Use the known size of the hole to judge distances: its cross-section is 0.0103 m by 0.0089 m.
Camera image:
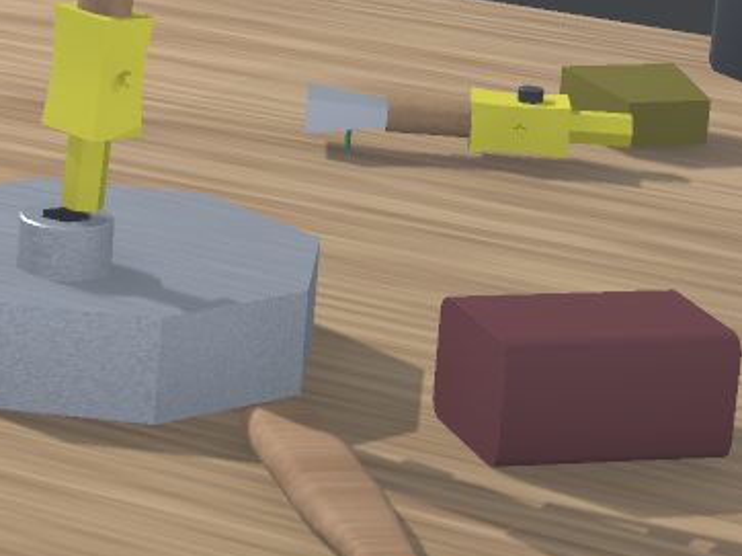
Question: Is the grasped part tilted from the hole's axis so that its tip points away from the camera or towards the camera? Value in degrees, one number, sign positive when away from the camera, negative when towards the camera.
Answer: -1
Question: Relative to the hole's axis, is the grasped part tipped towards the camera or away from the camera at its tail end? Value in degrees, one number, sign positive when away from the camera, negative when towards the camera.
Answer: 1
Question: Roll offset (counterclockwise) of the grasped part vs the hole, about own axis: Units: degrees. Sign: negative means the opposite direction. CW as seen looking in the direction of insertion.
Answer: -17
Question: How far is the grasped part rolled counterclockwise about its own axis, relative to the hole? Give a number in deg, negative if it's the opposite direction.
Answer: -17
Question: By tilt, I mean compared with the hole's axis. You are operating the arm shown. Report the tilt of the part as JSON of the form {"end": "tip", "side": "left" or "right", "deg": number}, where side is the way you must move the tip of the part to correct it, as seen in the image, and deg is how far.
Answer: {"end": "tip", "side": "right", "deg": 3}
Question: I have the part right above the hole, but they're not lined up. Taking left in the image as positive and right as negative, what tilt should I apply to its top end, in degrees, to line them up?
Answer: 3°
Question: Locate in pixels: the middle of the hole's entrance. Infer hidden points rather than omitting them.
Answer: (66, 214)
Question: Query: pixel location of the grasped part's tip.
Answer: (82, 206)
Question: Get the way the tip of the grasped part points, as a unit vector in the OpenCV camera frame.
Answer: [-0.09, 0.97, 0.23]
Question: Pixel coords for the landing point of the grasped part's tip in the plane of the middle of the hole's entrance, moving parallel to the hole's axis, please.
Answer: (81, 217)
